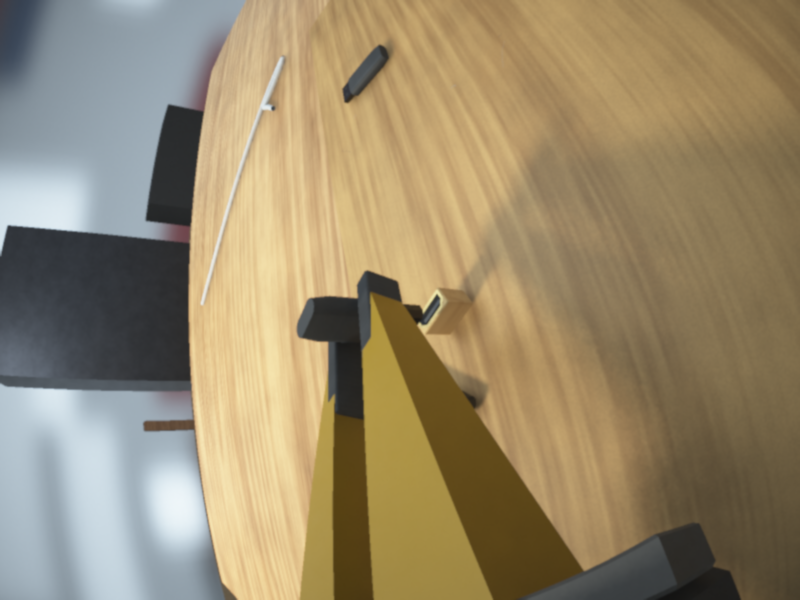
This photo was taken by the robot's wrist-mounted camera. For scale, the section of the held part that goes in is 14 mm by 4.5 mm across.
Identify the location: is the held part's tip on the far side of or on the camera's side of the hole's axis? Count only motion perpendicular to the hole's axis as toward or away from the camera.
camera's side

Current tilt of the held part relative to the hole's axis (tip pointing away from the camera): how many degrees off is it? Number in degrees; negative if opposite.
-2.1

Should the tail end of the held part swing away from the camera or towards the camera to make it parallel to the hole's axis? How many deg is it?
towards, 2.1 degrees

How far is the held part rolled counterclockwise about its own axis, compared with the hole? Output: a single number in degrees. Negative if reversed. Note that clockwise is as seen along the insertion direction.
-1.6

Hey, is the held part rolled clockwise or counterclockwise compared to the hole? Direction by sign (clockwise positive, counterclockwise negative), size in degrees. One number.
1.6

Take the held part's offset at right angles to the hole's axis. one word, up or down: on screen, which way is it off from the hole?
down

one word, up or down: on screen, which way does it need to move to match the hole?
up
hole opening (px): (430, 311)
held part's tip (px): (413, 323)
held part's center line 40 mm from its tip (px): (311, 318)
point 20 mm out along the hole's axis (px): (388, 308)
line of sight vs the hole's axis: 46.4 degrees
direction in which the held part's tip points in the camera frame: [0.79, 0.07, 0.60]
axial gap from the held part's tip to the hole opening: 9.0 mm
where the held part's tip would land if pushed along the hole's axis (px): (431, 324)
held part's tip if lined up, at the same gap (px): (412, 310)
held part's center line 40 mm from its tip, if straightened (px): (313, 319)
